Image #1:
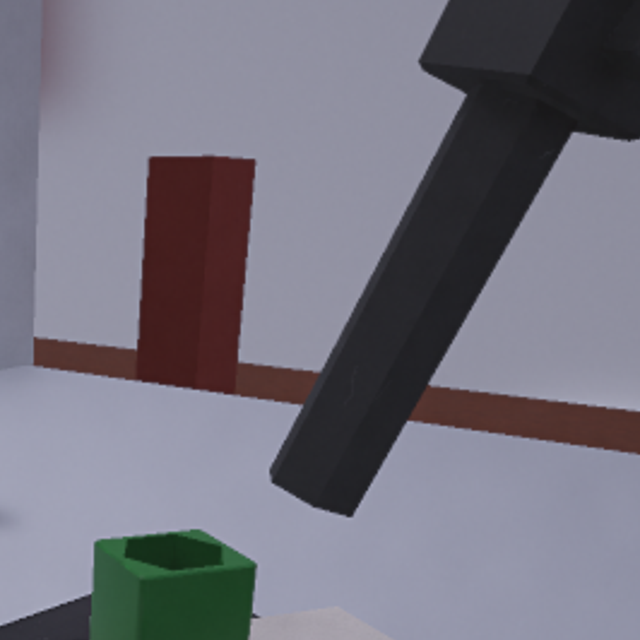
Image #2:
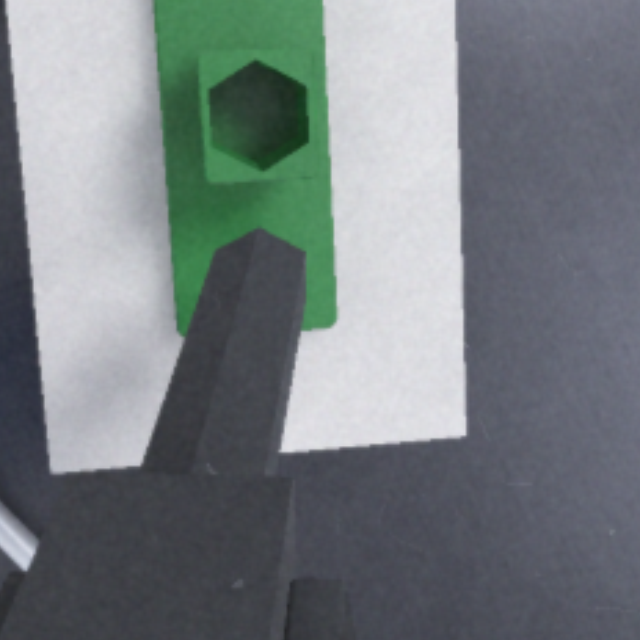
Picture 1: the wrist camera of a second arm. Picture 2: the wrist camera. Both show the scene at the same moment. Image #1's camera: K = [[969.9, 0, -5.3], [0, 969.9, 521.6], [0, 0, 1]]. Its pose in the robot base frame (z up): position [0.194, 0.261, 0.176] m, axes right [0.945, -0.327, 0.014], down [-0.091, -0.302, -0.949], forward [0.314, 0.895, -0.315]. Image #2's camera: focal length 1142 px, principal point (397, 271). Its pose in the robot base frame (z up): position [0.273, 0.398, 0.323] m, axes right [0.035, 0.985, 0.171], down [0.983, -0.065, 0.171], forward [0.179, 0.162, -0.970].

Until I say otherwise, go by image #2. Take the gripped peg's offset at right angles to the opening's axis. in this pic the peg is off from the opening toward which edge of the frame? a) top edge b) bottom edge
b
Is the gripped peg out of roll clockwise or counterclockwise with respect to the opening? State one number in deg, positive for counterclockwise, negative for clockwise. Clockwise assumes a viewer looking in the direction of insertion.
-1.7
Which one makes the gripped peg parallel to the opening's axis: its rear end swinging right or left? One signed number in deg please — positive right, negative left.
10.1
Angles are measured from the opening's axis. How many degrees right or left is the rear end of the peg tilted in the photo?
10.1° left.
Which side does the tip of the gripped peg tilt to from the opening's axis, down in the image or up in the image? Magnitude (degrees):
17.9° up
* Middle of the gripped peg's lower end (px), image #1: (309, 493)
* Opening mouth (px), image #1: (173, 551)
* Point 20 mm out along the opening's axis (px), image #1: (181, 445)
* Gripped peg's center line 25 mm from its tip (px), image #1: (375, 372)
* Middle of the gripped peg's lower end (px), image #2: (261, 273)
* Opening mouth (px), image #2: (259, 116)
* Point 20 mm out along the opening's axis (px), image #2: (265, 120)
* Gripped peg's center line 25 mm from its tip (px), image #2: (242, 348)
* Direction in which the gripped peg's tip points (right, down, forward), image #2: [0.01, -0.47, 0.88]
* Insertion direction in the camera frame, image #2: [-0.17, -0.17, 0.97]
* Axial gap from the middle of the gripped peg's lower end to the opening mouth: 9 mm
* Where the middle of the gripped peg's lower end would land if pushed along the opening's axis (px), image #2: (258, 265)
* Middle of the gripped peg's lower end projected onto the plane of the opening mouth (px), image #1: (303, 540)
